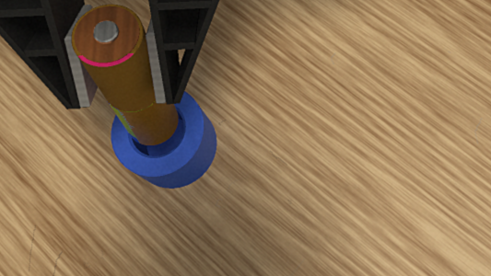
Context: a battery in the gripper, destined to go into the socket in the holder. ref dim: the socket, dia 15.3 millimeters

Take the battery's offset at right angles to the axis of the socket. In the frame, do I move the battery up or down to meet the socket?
down
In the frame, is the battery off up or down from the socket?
up
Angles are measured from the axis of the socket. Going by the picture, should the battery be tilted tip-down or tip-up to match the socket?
tip-up
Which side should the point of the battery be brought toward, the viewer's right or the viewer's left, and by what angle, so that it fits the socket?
The viewer's right, 7°
